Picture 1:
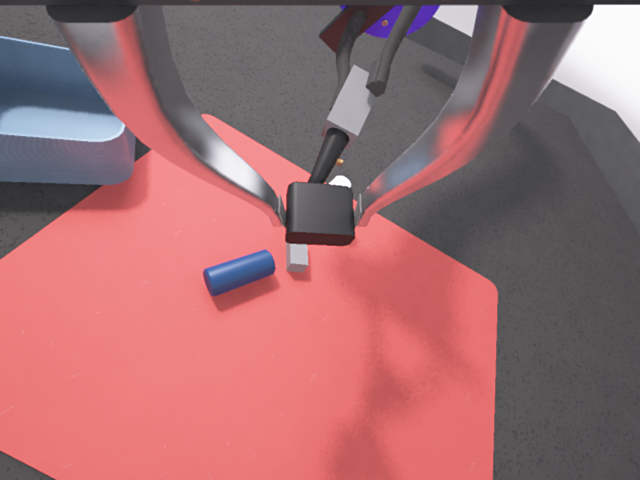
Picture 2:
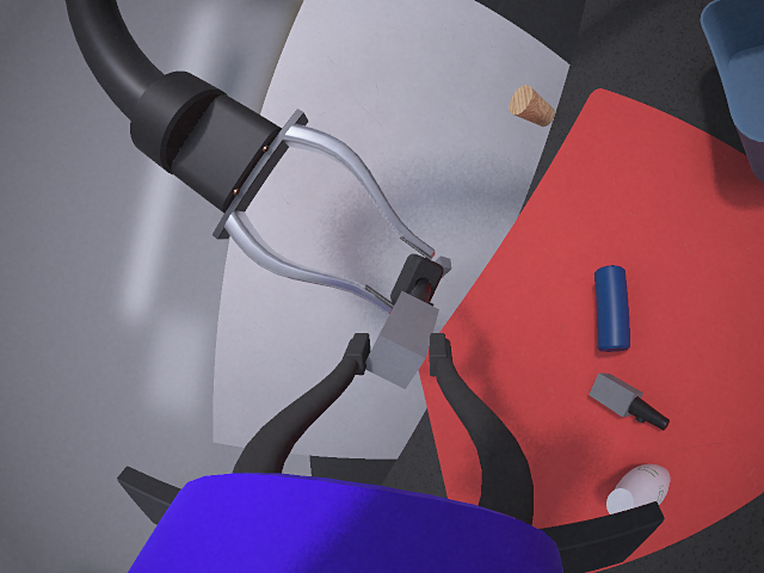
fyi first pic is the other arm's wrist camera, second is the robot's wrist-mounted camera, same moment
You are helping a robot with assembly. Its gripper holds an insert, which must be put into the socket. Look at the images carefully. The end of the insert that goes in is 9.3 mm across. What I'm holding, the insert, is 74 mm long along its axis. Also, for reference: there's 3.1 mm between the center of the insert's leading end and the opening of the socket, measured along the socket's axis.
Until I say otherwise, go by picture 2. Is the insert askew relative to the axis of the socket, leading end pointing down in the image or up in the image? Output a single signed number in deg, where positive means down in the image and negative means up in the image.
-15.3

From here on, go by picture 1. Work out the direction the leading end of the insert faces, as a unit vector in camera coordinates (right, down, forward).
[-0.41, 0.89, -0.17]

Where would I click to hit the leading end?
x=314, y=185

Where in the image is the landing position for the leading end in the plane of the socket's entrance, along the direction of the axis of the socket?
x=314, y=190

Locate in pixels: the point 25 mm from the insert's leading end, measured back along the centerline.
x=331, y=149

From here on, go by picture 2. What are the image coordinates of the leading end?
x=424, y=286

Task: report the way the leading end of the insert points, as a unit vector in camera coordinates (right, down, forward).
[0.28, -0.42, 0.86]

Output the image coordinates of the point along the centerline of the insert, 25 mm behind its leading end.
x=416, y=306

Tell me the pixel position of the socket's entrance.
x=423, y=285

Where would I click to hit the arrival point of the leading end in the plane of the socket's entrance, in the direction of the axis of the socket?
x=422, y=285

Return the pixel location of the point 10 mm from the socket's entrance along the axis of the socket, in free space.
x=426, y=288

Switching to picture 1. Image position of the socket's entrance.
x=314, y=190

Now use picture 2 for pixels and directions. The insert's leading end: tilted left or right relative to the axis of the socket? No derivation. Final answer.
Right

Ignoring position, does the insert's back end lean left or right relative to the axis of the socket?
Left
